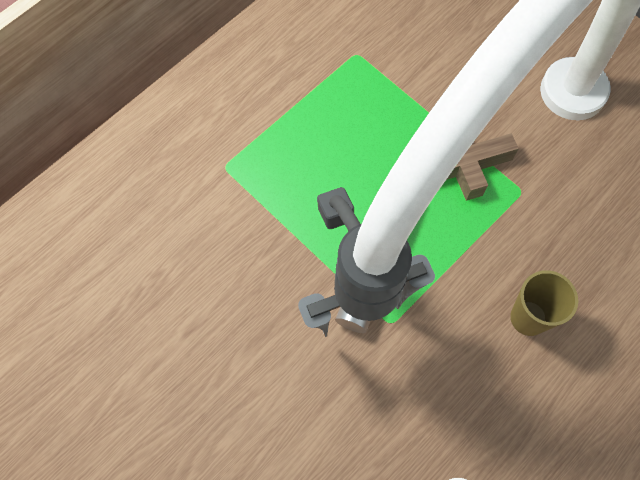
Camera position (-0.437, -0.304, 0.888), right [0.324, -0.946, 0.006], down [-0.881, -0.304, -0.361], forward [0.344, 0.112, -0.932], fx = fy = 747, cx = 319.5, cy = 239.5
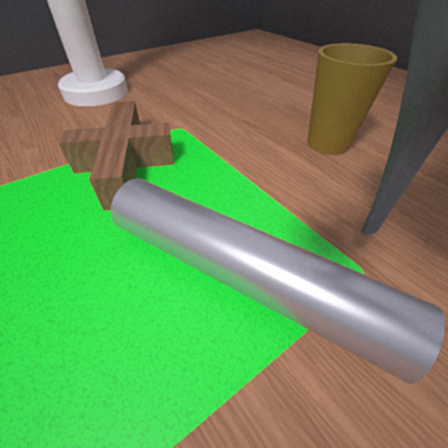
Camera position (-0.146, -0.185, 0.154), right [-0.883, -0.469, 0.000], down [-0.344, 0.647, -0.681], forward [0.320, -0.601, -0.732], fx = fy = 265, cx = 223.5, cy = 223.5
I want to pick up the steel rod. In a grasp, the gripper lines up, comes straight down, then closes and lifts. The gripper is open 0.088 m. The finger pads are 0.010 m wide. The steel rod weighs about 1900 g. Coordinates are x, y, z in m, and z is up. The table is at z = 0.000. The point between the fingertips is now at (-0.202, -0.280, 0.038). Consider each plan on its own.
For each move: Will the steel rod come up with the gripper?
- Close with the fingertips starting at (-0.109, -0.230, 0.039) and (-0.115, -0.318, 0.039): No.
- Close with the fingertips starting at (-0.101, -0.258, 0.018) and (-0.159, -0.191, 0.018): No.
